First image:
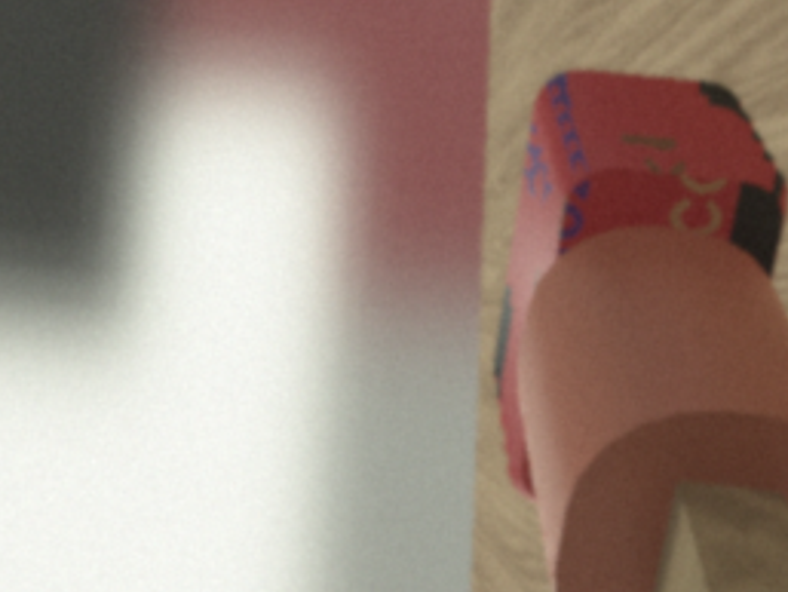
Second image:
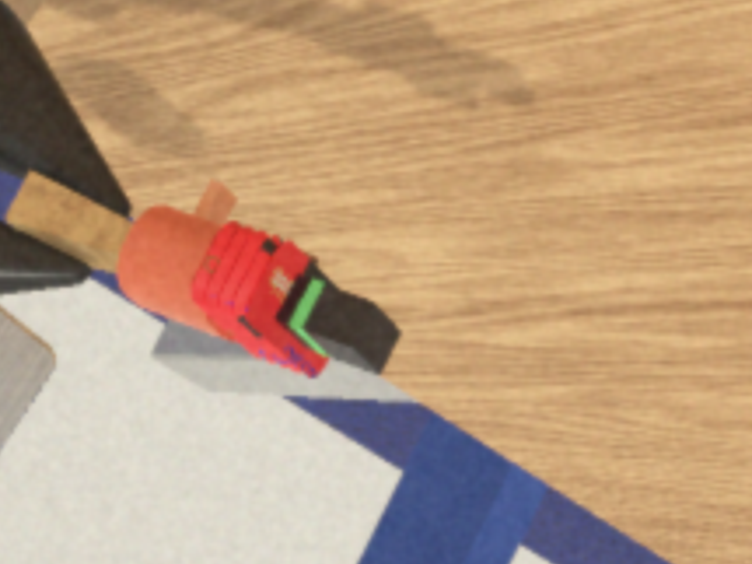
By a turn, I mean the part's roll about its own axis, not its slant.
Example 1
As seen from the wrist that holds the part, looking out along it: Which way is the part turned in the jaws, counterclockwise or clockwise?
Clockwise
